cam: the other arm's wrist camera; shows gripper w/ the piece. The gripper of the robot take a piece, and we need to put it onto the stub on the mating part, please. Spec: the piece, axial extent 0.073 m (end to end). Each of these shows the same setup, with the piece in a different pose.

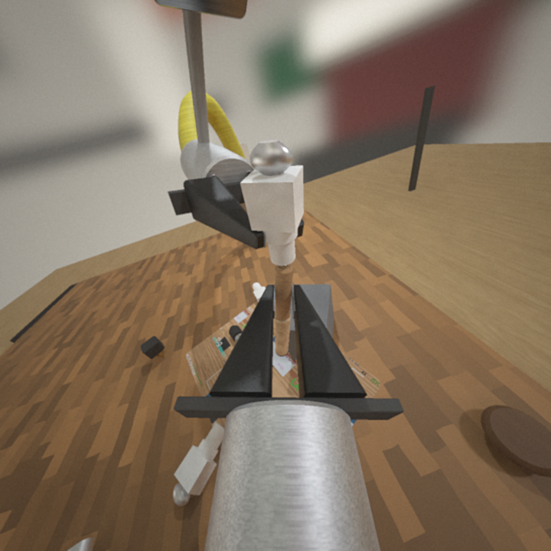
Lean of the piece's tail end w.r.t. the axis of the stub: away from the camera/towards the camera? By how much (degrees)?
3 degrees towards
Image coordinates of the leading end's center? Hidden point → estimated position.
(282, 257)
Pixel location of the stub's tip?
(284, 265)

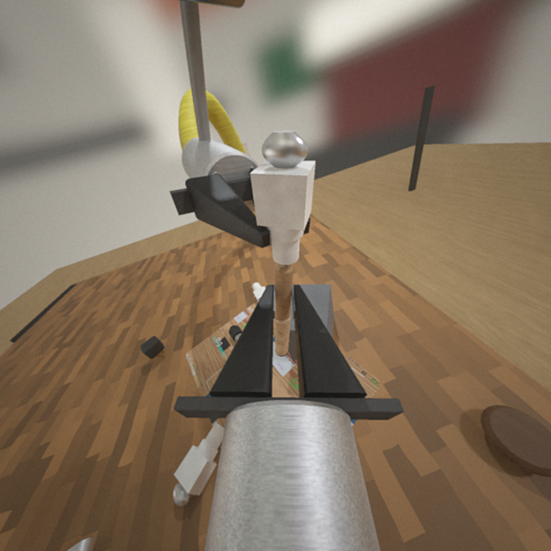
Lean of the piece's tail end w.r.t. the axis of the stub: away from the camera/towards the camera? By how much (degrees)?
2 degrees towards
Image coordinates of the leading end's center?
(285, 256)
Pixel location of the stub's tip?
(284, 265)

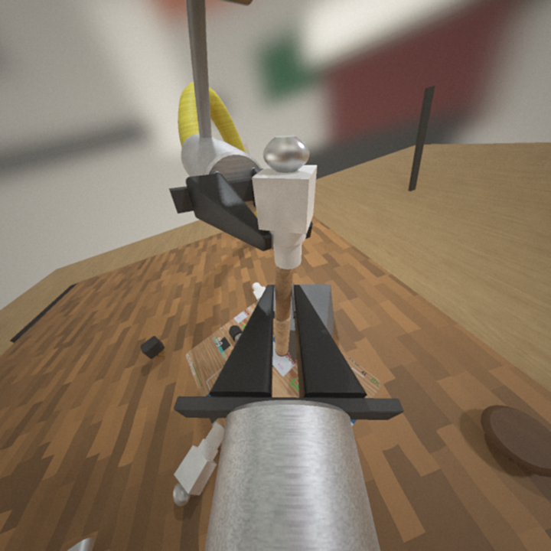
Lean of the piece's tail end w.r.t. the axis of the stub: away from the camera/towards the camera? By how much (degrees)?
0 degrees
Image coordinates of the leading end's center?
(288, 261)
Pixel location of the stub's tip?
(284, 265)

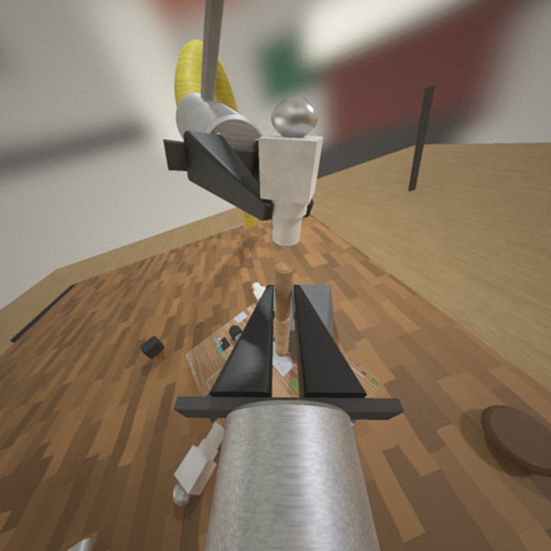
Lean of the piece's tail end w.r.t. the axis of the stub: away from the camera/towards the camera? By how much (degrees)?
2 degrees away
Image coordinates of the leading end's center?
(286, 239)
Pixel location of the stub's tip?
(284, 265)

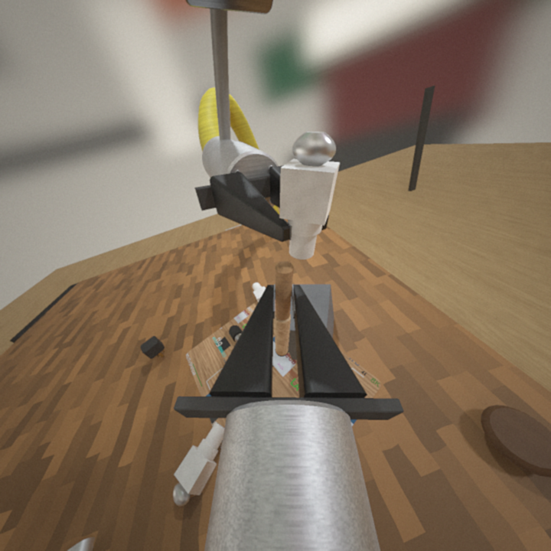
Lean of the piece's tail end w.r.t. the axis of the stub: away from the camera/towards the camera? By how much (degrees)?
1 degree away
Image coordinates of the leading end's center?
(301, 252)
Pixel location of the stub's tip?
(284, 265)

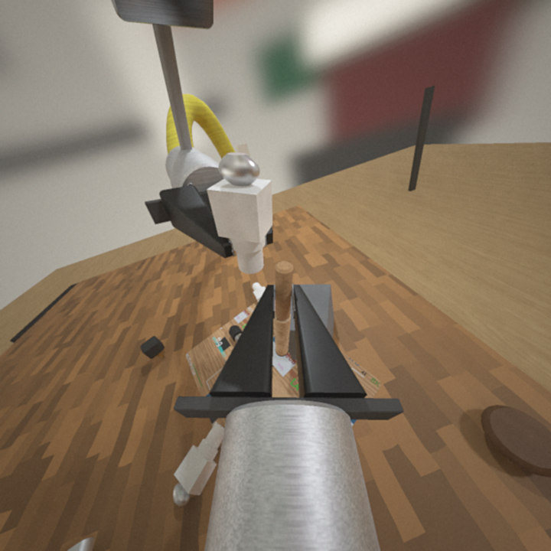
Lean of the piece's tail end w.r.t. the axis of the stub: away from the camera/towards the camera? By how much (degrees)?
0 degrees
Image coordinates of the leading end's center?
(251, 265)
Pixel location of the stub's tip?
(284, 265)
